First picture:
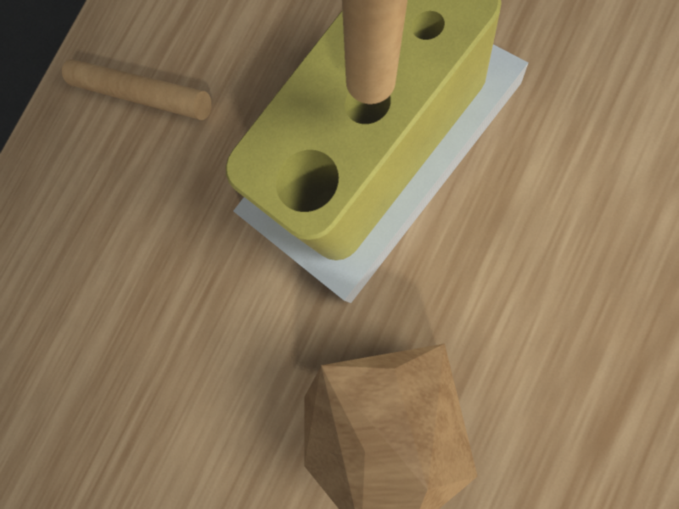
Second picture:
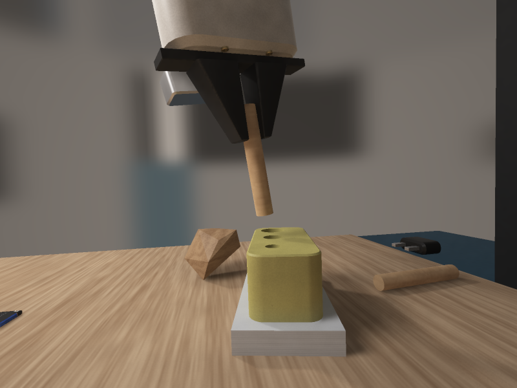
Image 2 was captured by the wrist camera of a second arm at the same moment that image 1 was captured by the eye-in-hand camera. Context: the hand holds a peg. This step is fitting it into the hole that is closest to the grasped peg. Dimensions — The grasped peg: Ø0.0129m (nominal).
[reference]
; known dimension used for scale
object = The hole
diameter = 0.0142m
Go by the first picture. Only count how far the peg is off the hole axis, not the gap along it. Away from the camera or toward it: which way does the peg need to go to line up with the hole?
away

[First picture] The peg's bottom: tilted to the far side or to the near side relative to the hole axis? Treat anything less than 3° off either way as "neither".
neither

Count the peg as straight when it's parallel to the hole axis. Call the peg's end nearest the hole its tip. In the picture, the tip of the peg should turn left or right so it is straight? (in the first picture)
right

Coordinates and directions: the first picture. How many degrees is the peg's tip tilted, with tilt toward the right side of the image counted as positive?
-9°
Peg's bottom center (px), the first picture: (370, 81)
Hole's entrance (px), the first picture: (367, 102)
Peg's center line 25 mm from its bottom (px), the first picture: (374, 9)
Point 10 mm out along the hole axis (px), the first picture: (362, 84)
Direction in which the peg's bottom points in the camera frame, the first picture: [0.04, 0.18, 0.98]
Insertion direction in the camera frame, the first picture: [0.21, 0.18, 0.96]
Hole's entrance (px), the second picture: (272, 237)
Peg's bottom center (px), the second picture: (264, 214)
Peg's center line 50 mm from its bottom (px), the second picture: (253, 147)
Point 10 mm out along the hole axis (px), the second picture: (272, 223)
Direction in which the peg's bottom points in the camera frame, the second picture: [0.17, 0.97, 0.14]
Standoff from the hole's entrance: 17.4 mm
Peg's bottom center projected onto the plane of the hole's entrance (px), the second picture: (265, 236)
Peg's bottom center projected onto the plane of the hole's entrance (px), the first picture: (378, 114)

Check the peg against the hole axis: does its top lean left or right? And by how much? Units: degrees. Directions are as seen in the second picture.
Left, 8°

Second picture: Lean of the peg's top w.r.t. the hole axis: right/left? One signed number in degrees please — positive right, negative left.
-8

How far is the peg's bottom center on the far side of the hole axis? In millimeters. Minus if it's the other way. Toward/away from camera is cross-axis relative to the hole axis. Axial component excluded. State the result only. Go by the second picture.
1.3

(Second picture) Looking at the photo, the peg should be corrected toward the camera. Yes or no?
Yes
